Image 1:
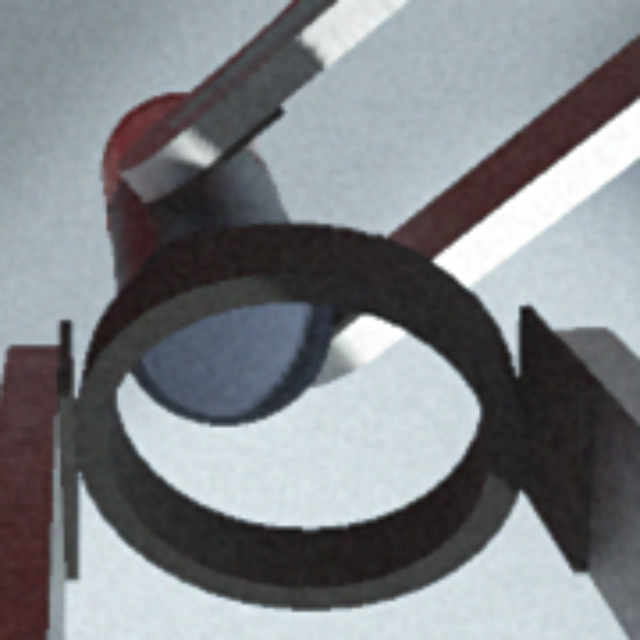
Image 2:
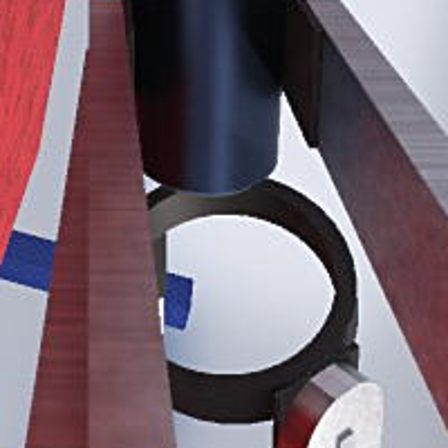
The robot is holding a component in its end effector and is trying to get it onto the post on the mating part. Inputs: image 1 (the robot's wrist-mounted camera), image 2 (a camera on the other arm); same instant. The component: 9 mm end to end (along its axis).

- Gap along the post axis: 0.018 m
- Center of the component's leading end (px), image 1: (293, 396)
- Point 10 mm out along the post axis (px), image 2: (200, 215)
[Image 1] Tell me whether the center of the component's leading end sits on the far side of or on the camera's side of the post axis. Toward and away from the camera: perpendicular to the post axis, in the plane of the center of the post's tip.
Far side
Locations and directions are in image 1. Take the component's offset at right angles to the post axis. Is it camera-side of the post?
No.
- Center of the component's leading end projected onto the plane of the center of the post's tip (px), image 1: (271, 336)
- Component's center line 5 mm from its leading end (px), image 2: (225, 289)
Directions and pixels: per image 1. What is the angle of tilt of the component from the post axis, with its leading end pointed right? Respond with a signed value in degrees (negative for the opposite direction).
13
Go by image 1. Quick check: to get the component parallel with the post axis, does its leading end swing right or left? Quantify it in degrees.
13° left
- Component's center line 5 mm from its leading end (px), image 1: (293, 429)
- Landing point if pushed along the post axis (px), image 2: (225, 174)
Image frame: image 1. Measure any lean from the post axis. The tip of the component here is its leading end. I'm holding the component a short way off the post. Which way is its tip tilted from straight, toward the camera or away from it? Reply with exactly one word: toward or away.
toward
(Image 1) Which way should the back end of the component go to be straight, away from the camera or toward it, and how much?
Toward the camera, 16 degrees.
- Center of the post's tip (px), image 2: (201, 161)
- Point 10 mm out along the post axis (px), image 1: (235, 364)
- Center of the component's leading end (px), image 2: (222, 271)
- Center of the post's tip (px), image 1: (226, 333)
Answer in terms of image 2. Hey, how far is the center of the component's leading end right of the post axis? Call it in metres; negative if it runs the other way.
0.004
